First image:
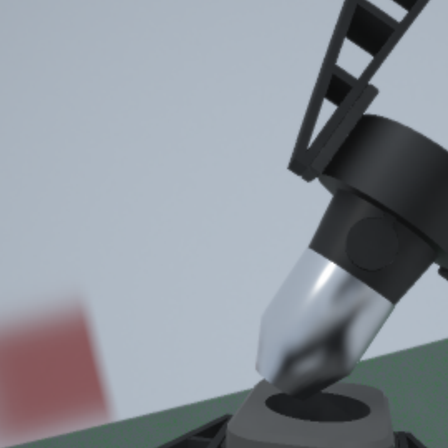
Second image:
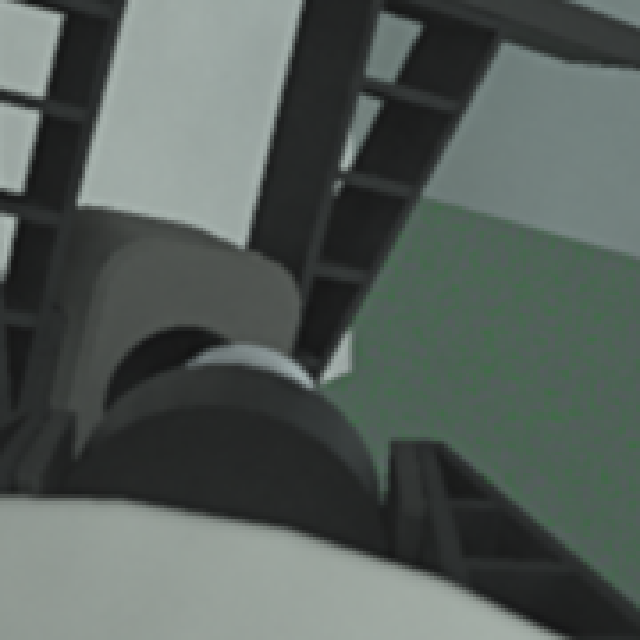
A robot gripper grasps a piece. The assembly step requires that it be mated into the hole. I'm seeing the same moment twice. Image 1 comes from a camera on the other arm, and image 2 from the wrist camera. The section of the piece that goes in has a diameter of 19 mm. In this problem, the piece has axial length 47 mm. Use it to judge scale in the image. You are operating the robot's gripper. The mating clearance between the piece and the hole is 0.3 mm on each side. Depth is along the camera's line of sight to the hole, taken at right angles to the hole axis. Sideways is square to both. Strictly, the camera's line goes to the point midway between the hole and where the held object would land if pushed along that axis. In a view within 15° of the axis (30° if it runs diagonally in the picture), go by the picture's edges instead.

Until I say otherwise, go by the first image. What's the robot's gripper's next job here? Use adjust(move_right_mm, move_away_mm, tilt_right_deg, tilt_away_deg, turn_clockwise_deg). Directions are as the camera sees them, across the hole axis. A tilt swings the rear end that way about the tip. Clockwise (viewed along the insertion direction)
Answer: adjust(7.2, 1.6, -29, -4, 0)
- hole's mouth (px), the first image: (318, 405)
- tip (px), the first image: (280, 383)
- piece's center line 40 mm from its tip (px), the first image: (404, 198)
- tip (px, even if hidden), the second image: (247, 402)
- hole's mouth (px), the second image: (178, 402)
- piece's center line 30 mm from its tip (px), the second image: (229, 494)
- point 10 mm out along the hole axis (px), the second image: (212, 428)
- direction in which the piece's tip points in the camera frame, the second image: [0.02, -0.16, 0.99]
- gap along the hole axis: 0.4 cm
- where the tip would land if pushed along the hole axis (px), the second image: (233, 392)
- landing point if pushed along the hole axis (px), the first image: (278, 404)

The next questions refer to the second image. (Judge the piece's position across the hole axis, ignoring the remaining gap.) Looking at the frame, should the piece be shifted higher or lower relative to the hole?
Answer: Lower
